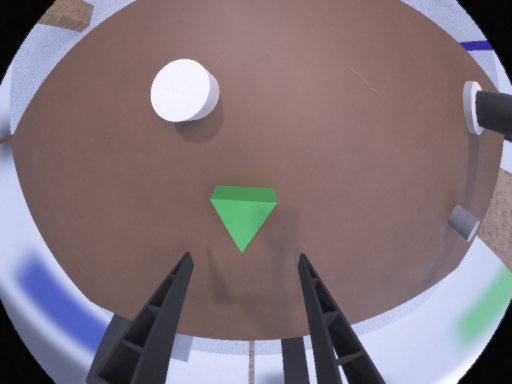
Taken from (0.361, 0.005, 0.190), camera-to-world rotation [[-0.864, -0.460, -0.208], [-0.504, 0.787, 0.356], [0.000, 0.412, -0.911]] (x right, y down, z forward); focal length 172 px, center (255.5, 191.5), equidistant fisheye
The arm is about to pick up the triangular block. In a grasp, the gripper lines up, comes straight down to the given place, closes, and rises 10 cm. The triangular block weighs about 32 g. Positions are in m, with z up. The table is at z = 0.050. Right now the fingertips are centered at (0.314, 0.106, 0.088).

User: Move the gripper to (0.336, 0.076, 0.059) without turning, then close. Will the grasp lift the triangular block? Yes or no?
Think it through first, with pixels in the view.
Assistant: Open fingertips: (190, 206) and (294, 206)
Their height above the table: 0.009 m
Way in: clear.
The fingers overlap it by 0.018 m from their tips.
Width at the pads: 0.044 m
Once gripped, the pads press on it about 25° from head-on.
Weight: about 32 g
Center of mass: (243, 212), 0.002 m horizontally from the middle of where it's gripped
The pads can hold that.
Answer: Yes
